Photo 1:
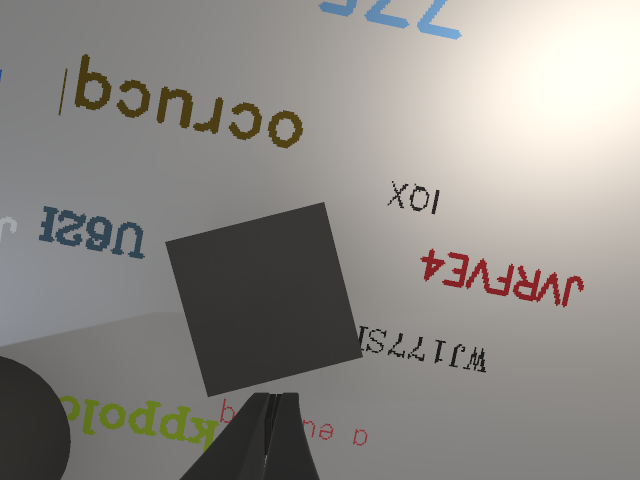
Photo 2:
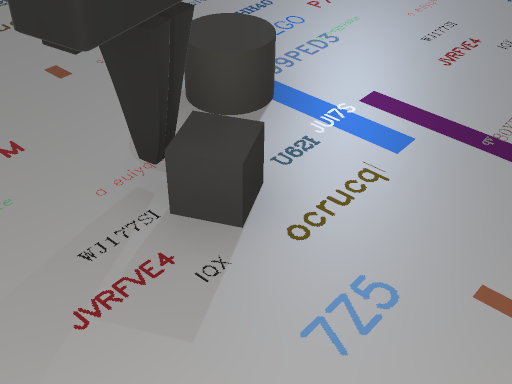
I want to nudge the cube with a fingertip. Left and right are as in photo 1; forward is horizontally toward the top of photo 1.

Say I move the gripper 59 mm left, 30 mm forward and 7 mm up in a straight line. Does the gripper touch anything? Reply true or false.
true
